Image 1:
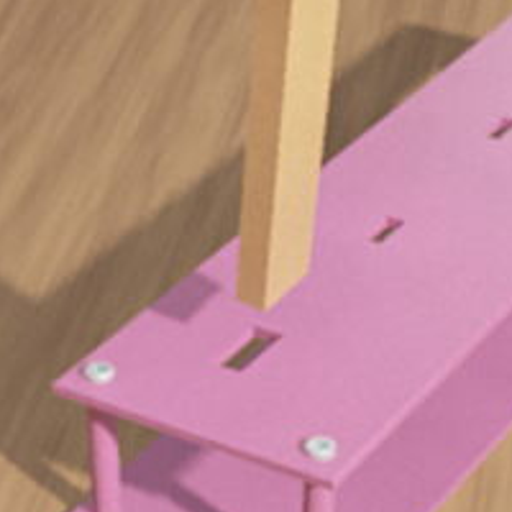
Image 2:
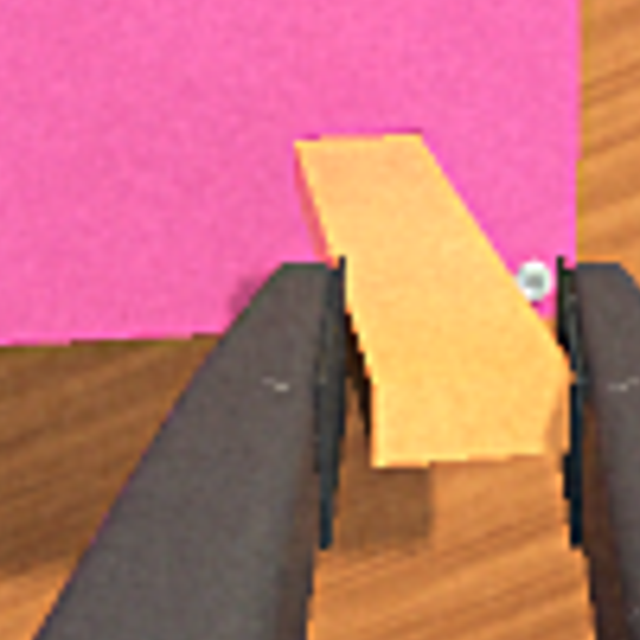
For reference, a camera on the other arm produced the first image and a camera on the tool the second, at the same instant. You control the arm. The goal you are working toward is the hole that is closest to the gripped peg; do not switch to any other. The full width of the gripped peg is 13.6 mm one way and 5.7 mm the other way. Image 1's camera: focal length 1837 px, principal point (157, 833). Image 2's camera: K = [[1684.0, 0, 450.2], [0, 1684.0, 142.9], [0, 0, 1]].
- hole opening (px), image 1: (247, 348)
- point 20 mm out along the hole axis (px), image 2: (373, 219)
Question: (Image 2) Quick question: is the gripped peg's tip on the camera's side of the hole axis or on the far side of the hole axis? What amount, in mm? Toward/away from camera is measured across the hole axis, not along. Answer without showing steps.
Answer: camera's side, 3.8 mm
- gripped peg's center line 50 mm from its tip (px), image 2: (422, 303)
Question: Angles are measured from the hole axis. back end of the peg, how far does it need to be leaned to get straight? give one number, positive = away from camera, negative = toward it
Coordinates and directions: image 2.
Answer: +6°
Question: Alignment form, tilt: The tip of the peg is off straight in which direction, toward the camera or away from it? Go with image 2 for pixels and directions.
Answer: The tip is off straight by 6° away from the camera.
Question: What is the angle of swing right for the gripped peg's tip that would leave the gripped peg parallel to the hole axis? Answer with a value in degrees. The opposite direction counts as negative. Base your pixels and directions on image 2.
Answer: 4
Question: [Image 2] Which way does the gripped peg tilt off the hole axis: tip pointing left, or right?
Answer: left
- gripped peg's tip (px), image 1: (271, 285)
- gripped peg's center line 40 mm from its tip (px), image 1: (293, 56)
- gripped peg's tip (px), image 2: (357, 162)
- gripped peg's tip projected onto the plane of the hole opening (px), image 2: (352, 126)
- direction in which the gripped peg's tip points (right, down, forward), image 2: [-0.16, -0.22, 0.96]
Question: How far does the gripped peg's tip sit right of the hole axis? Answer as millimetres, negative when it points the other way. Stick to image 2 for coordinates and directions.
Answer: -0.9
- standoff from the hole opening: 12.3 mm
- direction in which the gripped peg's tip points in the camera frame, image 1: [-0.03, 0.61, 0.79]
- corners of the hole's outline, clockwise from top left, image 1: (210, 362), (254, 325), (283, 335), (240, 372)
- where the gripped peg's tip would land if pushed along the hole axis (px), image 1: (270, 351)
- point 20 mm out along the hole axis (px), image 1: (248, 239)
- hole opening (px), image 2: (364, 156)
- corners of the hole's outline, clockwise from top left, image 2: (304, 135), (422, 130), (423, 177), (306, 182)
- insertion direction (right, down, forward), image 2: [-0.10, -0.33, 0.94]
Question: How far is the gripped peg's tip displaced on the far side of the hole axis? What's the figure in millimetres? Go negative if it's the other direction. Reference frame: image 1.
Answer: -0.8
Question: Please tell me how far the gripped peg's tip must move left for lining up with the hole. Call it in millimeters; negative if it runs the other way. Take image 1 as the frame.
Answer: 3.9
